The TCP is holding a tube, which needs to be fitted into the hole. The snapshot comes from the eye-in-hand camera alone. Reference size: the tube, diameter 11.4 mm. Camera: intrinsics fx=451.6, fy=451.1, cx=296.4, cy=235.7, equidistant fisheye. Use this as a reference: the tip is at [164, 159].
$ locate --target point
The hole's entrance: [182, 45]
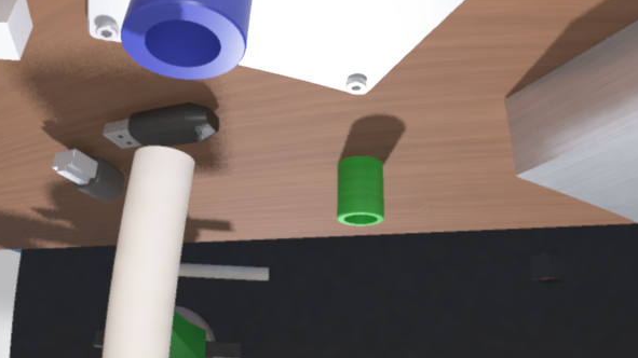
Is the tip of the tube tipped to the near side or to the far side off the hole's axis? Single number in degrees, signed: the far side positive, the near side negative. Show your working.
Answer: If it were straight, the tube would be seen about 67° from end-on
It's seen about 68° from end-on
Its rear end leans 68 - 67 = 1° to the far side, so its tip points to the near side
So: -1
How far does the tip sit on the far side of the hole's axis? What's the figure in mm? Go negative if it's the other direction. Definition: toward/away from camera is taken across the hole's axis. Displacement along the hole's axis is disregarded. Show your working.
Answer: Tip at [164, 159], hole at [182, 45]
Gap along the axis ≈ 15.0 mm
Pushed straight in, it lands at [176, 91]
Its miss has a component of 46.7 px to the far side
Scale that way ≈ 3.02 px/mm
Offset = 46.7 / 3.02 = 15.5 mm
So: 15.5
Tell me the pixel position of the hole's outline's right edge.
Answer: [220, 51]
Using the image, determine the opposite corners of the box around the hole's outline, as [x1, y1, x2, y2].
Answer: [144, 19, 220, 67]
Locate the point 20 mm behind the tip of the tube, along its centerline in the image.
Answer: [146, 265]
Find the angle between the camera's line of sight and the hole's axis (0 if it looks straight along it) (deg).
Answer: 52
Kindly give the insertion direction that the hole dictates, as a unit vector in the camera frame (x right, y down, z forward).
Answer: [0.04, -0.97, 0.26]
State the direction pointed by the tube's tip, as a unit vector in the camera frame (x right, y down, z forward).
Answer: [0.08, -0.97, 0.25]
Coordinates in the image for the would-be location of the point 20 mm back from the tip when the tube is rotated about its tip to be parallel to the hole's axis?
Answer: [151, 265]
